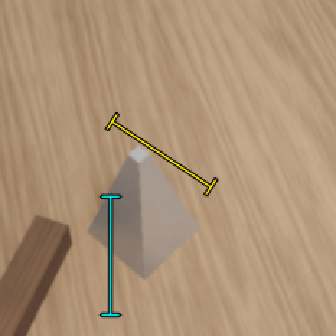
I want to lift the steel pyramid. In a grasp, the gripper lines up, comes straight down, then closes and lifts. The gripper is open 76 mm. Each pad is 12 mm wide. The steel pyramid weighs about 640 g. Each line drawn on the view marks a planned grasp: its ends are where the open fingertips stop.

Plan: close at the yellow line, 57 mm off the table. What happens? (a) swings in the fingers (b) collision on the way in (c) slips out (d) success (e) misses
e
